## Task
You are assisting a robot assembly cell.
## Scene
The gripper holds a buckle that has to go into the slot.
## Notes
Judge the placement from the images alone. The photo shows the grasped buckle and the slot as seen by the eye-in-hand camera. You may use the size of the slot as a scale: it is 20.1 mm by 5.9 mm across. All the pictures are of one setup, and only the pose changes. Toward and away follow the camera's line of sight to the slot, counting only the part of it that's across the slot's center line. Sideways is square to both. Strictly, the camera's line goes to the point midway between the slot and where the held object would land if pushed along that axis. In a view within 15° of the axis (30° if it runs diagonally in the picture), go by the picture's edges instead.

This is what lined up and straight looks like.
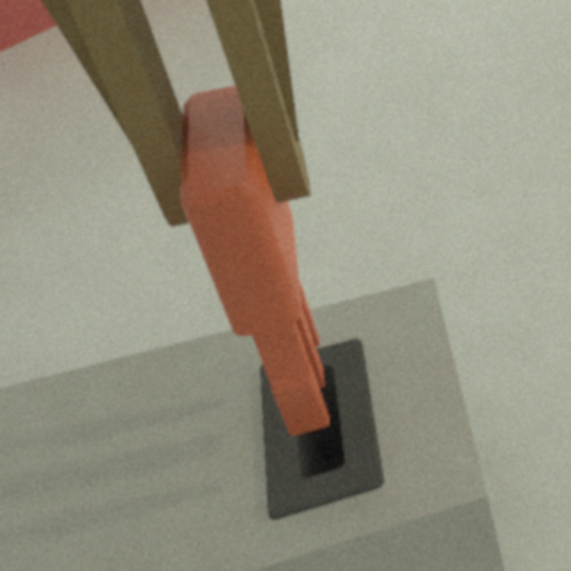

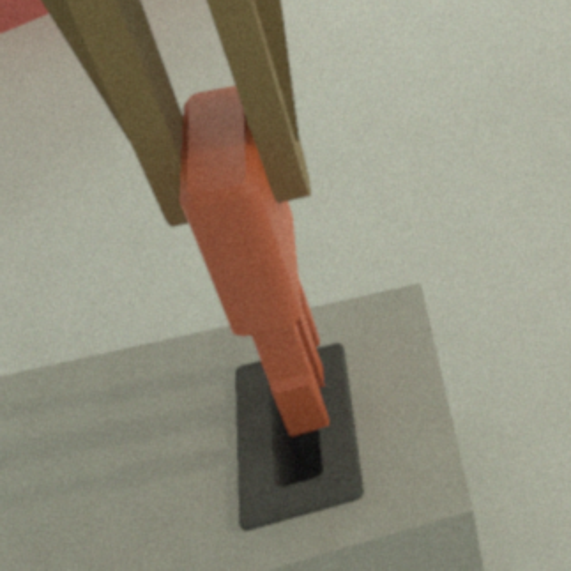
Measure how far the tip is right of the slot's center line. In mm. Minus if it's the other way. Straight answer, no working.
2.6

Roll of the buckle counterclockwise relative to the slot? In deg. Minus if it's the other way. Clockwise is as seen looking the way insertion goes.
0

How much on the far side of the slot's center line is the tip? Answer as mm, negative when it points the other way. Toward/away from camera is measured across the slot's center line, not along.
5.0

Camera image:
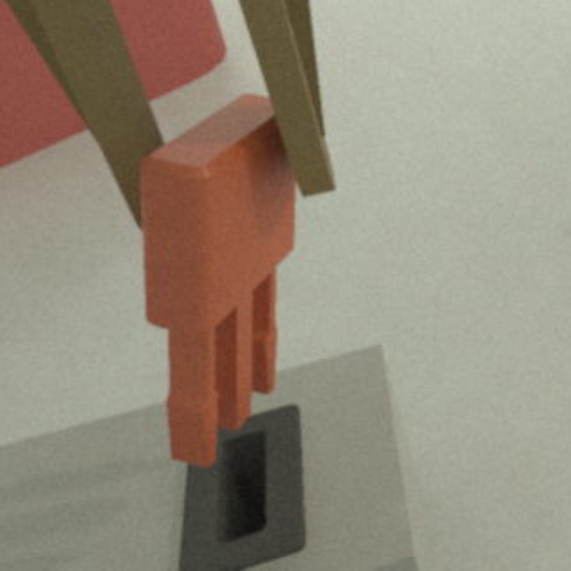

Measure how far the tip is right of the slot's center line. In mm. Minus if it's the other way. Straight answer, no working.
0.7

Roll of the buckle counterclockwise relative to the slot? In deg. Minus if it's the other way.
-27

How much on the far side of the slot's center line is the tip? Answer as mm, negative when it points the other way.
2.3

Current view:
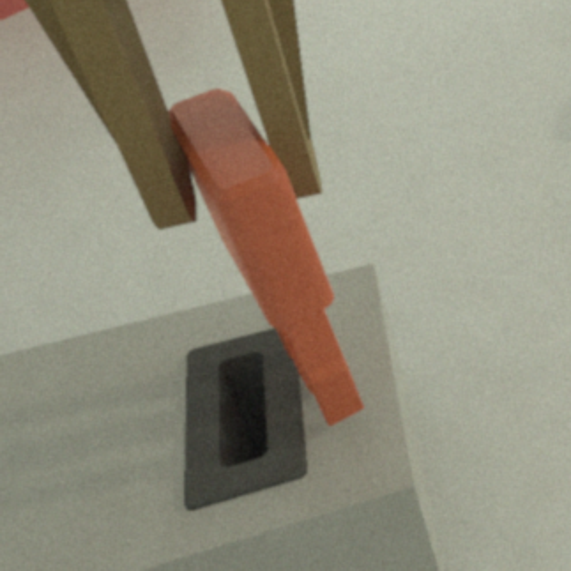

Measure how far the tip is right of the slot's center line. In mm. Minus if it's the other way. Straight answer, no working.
10.7

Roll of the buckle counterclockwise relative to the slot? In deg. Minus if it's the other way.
15

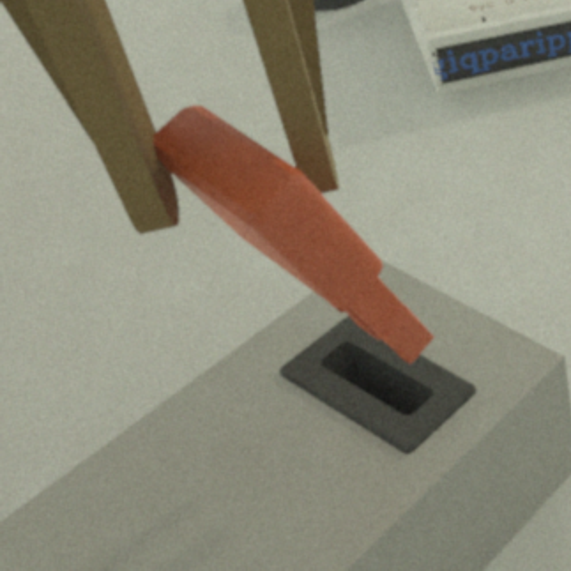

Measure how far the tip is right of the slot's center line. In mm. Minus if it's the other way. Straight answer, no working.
3.1

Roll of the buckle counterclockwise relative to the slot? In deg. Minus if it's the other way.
-5

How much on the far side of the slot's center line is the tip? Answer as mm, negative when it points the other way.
-4.8

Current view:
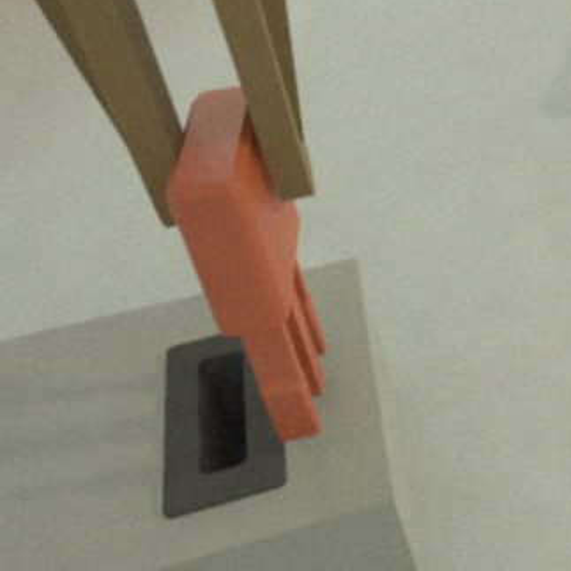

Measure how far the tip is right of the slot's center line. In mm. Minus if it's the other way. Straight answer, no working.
10.1

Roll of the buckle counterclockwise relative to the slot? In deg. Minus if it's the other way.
-6

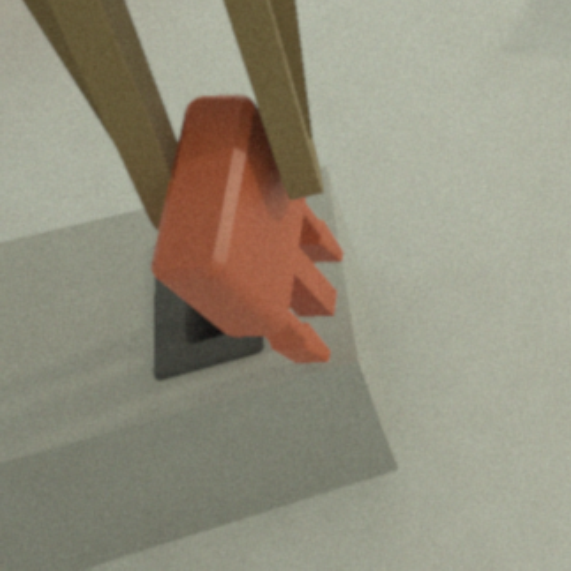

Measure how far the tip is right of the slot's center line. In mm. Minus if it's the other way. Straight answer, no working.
13.4

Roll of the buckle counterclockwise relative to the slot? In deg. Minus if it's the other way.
-19

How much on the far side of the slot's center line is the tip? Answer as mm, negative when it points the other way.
-15.5

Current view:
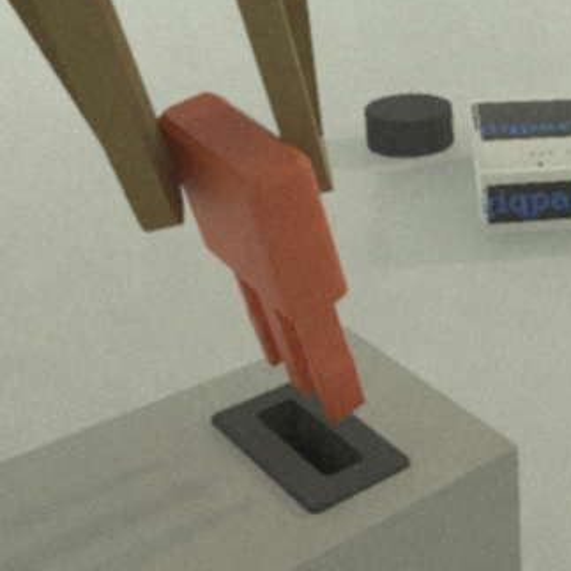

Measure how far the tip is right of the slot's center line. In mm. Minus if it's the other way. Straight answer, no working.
1.7

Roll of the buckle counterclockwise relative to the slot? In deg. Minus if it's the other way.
1

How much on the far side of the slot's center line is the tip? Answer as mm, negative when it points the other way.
0.9
